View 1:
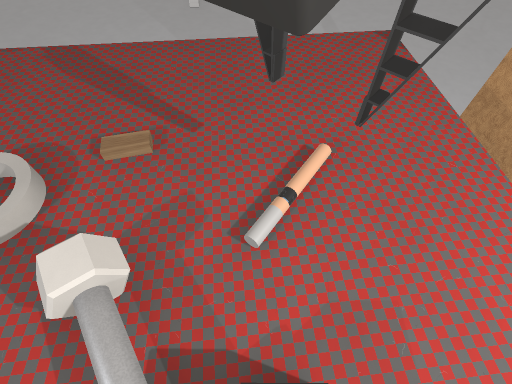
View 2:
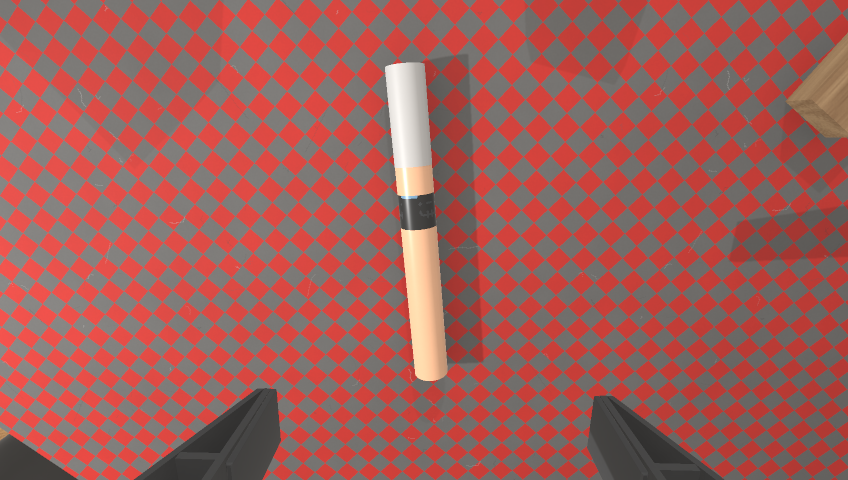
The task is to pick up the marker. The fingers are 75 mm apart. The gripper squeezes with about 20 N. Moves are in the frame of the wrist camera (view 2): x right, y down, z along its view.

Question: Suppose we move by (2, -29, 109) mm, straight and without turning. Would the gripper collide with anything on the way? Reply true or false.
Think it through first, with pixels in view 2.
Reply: Path of the gripper's tip: (434, 418) to (431, 268)
Height above the table: 103 mm to -10 mm
After 103 mm, a finger hits the table at (511, 262).
Answer: true
